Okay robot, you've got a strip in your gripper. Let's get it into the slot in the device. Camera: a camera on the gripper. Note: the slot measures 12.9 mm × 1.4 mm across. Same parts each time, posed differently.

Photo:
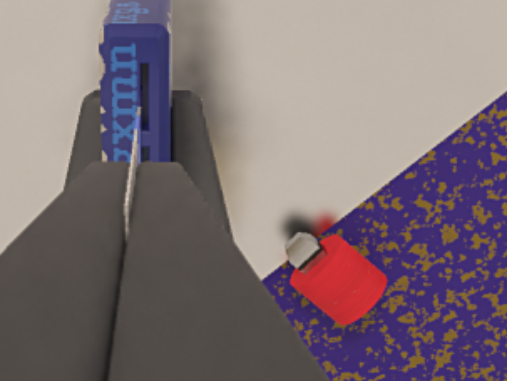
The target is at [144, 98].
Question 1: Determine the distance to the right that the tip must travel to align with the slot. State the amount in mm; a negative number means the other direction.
0
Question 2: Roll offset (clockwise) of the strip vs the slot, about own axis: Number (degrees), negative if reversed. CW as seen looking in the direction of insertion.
0
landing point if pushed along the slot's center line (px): [144, 98]

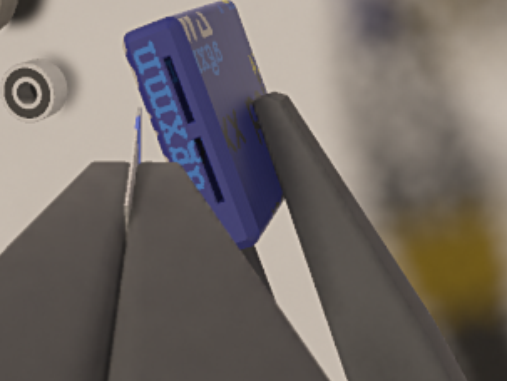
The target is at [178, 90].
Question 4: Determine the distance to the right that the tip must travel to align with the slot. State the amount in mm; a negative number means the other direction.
-2
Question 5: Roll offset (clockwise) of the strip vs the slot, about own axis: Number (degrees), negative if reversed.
23
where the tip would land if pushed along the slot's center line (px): [187, 111]

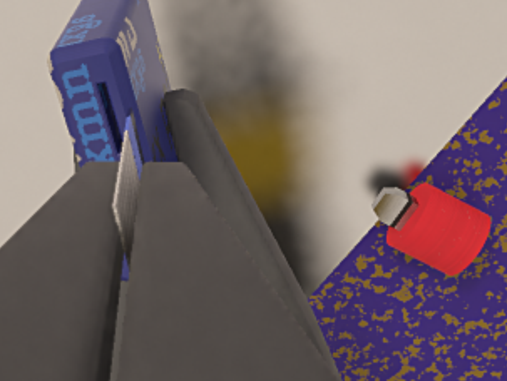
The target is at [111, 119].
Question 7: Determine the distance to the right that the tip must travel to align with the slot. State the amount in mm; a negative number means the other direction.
-5
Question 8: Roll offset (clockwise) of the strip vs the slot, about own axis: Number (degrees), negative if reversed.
2
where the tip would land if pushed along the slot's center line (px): [143, 122]

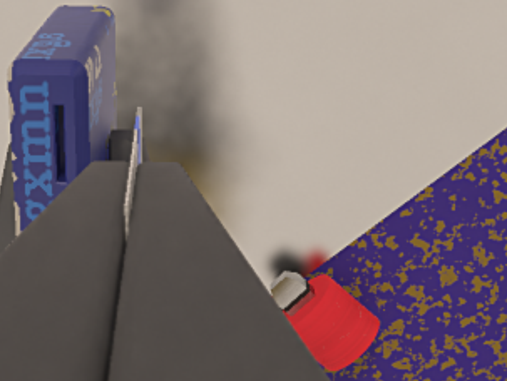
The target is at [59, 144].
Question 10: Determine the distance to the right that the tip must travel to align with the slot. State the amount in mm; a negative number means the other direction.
-12
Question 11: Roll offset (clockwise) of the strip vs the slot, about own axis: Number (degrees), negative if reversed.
0
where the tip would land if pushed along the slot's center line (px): [139, 142]

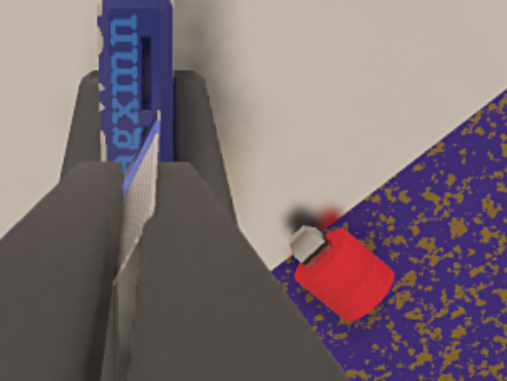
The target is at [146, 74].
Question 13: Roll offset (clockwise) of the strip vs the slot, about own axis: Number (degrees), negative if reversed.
26
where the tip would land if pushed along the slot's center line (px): [145, 112]

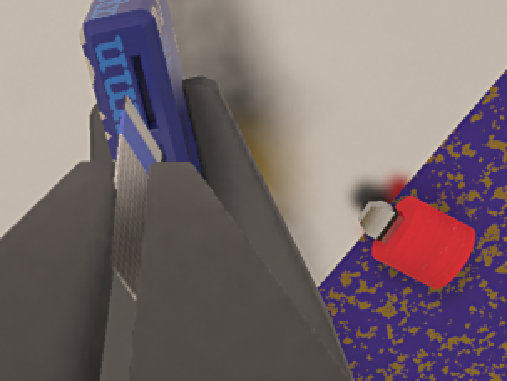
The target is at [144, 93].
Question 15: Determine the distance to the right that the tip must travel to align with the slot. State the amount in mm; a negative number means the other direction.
0
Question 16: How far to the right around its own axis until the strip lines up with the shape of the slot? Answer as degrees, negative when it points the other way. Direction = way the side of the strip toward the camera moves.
12
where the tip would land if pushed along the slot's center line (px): [144, 106]

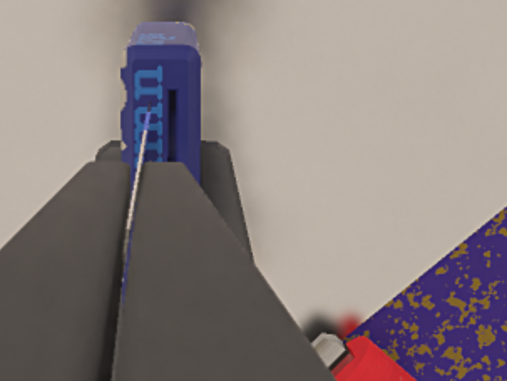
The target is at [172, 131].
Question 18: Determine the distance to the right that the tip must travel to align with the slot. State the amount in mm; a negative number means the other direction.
4
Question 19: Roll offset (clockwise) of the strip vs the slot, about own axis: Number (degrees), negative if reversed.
8
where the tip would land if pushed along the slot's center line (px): [146, 132]
